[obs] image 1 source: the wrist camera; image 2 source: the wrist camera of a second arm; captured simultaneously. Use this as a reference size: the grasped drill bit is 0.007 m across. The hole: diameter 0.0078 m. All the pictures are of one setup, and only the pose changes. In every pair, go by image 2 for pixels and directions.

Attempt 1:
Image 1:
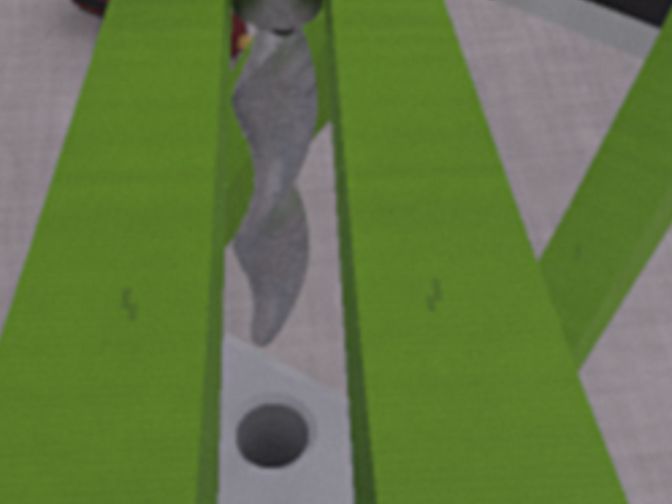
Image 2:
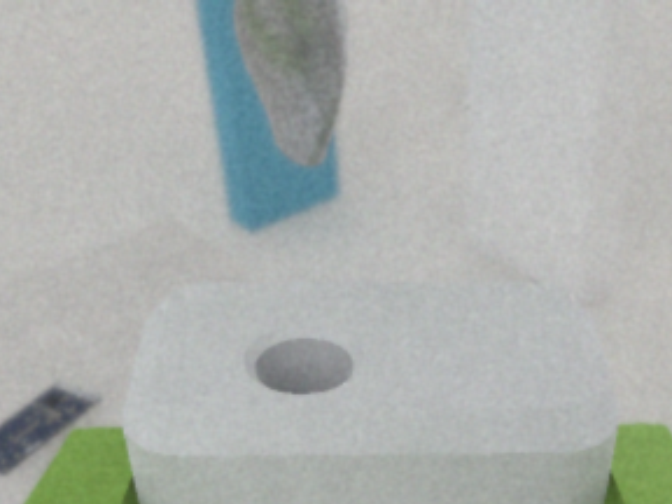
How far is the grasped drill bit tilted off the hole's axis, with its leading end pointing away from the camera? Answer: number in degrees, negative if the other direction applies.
3
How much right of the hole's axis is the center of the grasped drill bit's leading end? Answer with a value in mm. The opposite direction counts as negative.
0.7
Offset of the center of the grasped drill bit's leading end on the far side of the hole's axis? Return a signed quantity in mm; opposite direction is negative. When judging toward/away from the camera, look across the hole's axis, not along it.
-1.2
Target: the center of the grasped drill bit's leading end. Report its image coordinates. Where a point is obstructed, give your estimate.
(299, 140)
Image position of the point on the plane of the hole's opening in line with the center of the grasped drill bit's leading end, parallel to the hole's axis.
(313, 366)

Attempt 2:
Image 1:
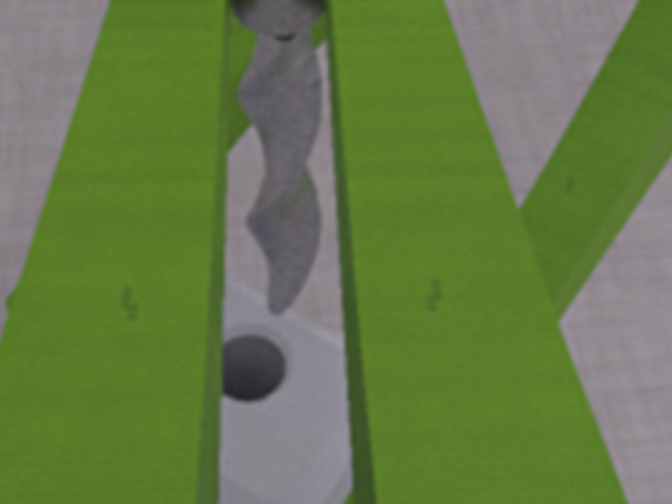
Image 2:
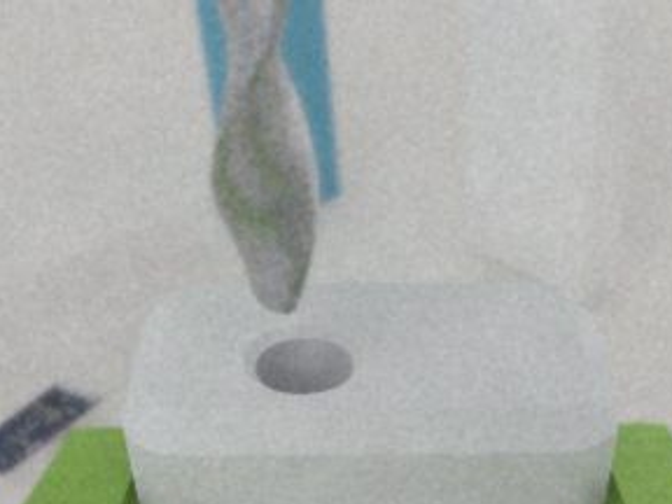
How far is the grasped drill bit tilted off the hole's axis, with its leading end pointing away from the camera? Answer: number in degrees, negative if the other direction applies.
0
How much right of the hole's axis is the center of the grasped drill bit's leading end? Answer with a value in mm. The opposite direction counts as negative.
-1.8
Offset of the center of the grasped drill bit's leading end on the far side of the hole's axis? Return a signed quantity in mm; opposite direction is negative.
-4.6
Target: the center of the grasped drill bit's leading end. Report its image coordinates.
(273, 287)
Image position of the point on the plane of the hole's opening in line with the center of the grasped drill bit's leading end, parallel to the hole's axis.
(283, 394)

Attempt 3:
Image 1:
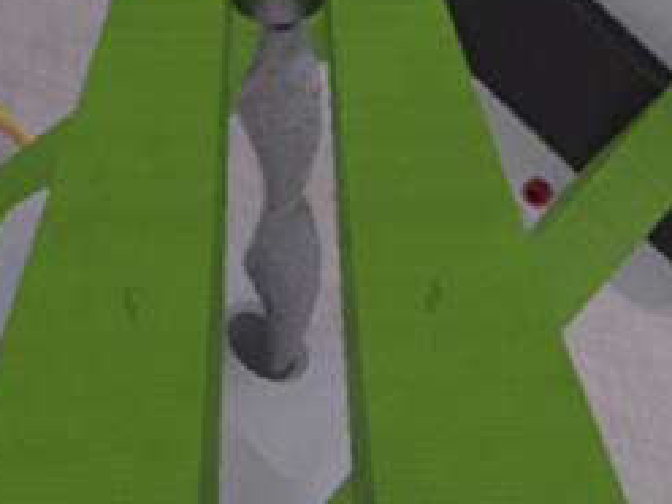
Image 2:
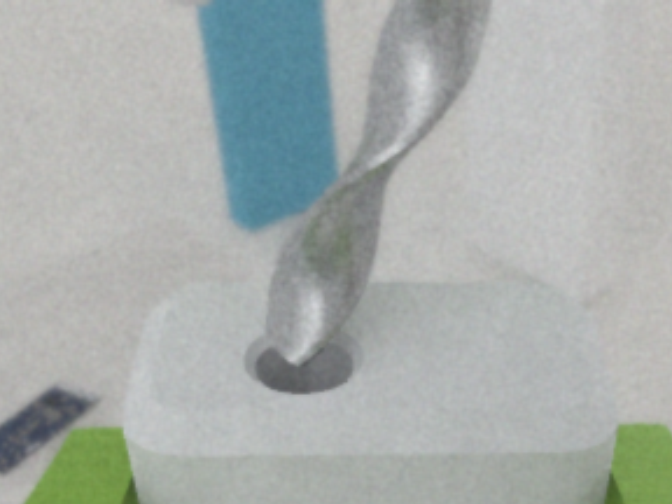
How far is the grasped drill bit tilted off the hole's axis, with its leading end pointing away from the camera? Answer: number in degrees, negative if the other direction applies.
-17
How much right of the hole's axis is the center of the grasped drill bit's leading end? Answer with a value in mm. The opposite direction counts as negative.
-1.3
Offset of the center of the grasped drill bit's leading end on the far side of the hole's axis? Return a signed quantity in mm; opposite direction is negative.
0.0
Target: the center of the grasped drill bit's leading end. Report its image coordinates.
(285, 347)
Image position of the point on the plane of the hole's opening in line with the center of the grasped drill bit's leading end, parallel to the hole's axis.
(286, 359)

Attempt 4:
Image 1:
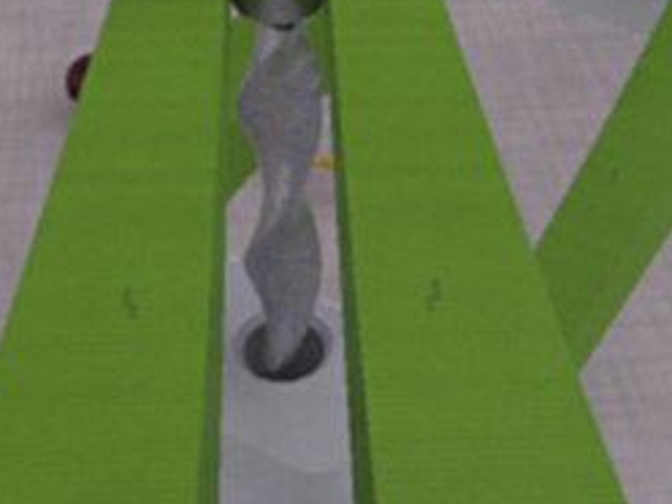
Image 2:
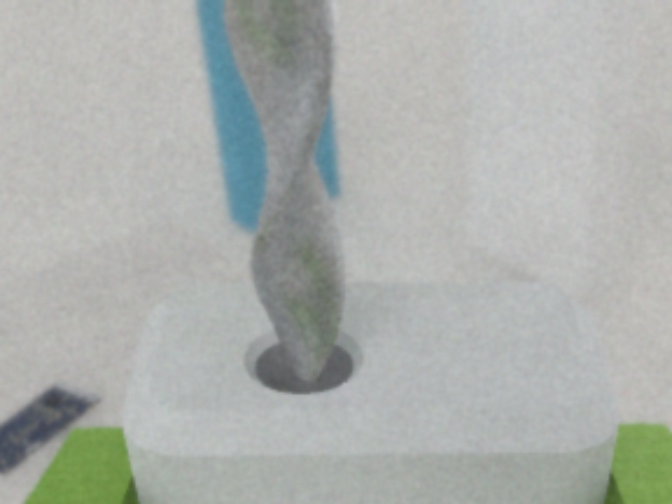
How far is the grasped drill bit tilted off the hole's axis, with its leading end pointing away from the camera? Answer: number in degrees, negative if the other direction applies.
0
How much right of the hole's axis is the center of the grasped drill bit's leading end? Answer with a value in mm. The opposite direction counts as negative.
0.0
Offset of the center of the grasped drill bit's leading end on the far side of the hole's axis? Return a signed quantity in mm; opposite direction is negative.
0.0
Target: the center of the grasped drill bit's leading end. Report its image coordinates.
(303, 356)
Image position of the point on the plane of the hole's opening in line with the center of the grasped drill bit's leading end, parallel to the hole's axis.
(303, 357)
